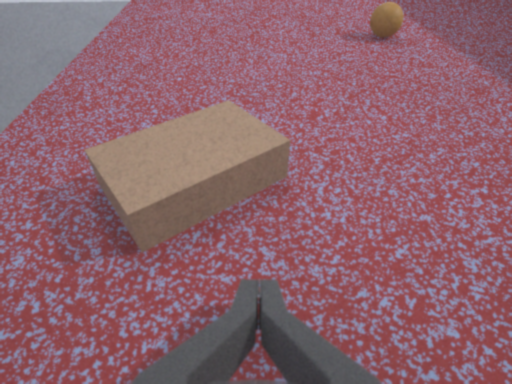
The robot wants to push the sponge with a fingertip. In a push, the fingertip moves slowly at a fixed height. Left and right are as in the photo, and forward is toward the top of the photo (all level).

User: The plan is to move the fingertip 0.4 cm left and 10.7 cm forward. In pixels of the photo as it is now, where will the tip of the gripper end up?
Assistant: (251, 150)

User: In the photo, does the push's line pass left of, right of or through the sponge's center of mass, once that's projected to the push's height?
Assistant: Right of it

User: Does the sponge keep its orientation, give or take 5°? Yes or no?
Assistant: No
